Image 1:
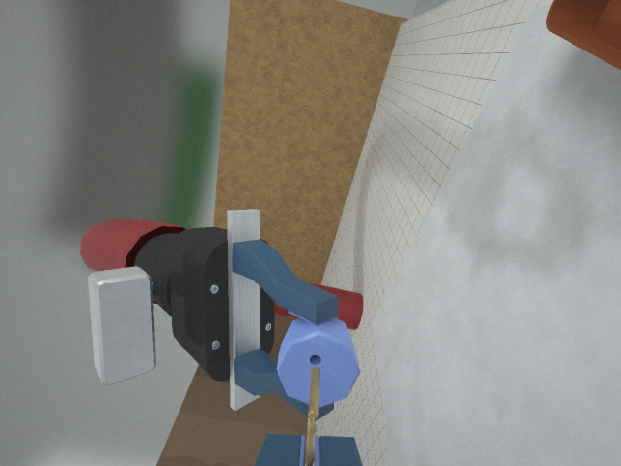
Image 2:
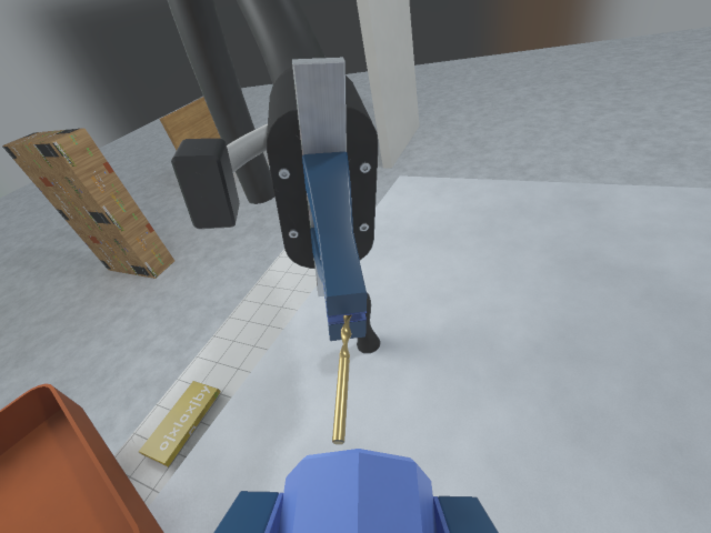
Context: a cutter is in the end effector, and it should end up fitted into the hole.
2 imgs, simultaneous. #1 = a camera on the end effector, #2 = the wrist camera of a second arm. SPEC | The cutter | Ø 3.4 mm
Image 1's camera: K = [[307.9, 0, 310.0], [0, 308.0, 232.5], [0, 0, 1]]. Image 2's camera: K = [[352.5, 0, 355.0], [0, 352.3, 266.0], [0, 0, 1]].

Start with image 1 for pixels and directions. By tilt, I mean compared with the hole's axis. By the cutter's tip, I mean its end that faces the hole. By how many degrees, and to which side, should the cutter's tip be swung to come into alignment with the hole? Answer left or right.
2 degrees, left
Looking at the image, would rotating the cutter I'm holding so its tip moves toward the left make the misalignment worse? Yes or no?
No
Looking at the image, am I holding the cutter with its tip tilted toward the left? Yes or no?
No
